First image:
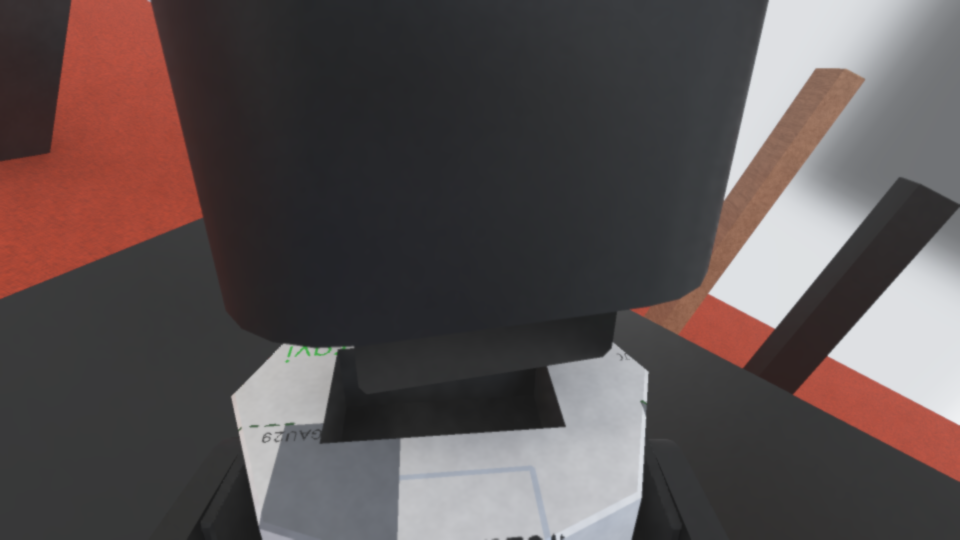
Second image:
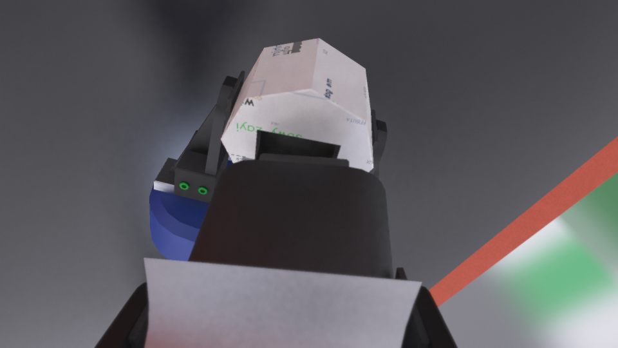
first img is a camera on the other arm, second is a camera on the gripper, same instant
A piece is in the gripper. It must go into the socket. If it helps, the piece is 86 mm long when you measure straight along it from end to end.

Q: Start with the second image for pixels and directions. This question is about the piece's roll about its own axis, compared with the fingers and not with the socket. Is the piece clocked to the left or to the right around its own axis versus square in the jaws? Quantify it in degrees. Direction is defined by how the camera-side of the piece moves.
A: 0°
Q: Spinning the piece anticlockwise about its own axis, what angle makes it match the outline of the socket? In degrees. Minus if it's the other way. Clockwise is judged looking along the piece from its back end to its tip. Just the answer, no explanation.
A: -9
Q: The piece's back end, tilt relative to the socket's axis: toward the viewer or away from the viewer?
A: toward
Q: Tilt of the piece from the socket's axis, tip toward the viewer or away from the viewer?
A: away
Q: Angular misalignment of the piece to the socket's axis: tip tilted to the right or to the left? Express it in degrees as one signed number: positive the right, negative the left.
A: 0
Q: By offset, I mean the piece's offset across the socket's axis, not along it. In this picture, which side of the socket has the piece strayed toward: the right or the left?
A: It has strayed toward the right.
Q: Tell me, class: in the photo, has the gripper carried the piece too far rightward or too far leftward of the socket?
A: It has carried it too far rightward.
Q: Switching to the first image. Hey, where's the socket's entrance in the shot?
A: (442, 384)
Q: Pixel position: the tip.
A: (473, 334)
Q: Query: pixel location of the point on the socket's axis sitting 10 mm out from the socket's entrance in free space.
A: (440, 322)
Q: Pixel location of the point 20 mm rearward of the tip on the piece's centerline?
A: (473, 180)
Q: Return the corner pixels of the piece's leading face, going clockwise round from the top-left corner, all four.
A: (357, 313), (552, 289), (603, 357), (366, 394)
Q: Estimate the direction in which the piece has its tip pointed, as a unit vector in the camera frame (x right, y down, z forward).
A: [-0.01, 0.88, 0.47]
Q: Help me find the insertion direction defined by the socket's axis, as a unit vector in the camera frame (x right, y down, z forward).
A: [-0.01, 0.86, 0.50]
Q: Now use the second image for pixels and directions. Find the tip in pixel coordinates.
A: (304, 174)
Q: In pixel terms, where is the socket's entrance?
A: (295, 155)
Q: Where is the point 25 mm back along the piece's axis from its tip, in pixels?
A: (296, 233)
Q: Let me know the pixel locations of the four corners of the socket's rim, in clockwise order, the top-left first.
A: (257, 129), (341, 145), (330, 179), (254, 165)
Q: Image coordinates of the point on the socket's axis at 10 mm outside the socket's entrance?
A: (292, 176)
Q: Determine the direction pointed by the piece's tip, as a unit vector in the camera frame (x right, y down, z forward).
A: [0.08, -0.70, 0.71]
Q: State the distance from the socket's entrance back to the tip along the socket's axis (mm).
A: 8.0 mm
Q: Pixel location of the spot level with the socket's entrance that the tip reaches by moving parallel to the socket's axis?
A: (306, 157)
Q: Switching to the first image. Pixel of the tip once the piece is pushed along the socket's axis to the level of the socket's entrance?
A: (472, 383)
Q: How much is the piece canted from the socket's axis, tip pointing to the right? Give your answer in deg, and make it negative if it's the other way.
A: 0
